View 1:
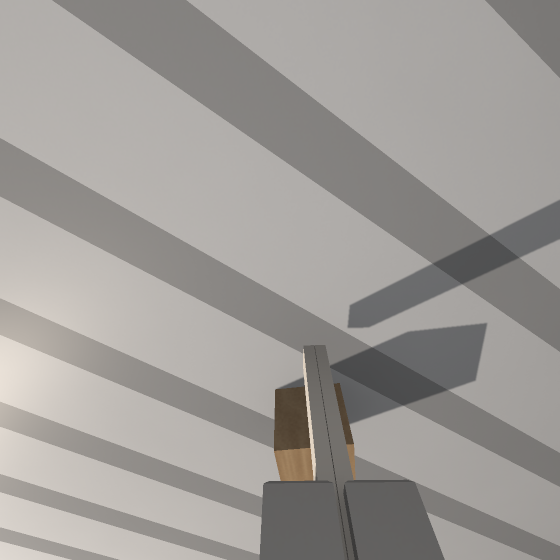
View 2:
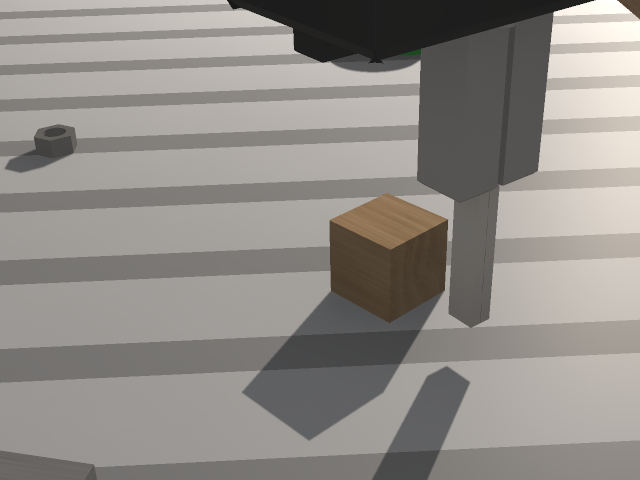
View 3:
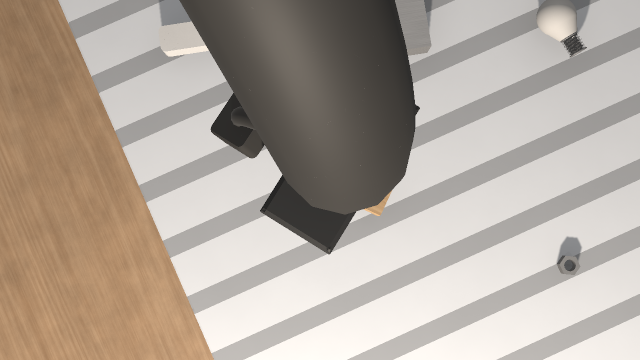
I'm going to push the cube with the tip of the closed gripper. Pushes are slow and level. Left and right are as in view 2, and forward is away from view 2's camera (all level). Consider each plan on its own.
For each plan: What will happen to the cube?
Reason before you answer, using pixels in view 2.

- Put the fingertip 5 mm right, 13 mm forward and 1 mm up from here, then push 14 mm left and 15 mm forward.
Center of mass: (388, 255)
Path: (479, 289) to (429, 265)
Looking along the push, its line passes 9 mm right of the center of mass.
Pushing on the right turns it counterclockwise.
Answer: It slides, and turns counterclockwise by about 10° (seen from above).

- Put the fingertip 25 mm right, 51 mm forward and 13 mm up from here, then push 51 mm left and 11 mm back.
Center of mass: (388, 255)
Path: (524, 197) to (376, 216)
Looking along the push, its line passes 11 mm right of the center of mass.
Pushing on the right turns it counterclockwise.
Answer: It slides, and turns counterclockwise by about 25° (seen from above).

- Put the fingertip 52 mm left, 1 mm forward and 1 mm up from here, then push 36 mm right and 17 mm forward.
Center of mass: (388, 255)
Path: (295, 316) to (410, 284)
Looking along the push, its line passes 13 mm right of the center of mass.
Pushing on the right turns it counterclockwise.
Answer: It slides, and turns counterclockwise by about 35° (seen from above).
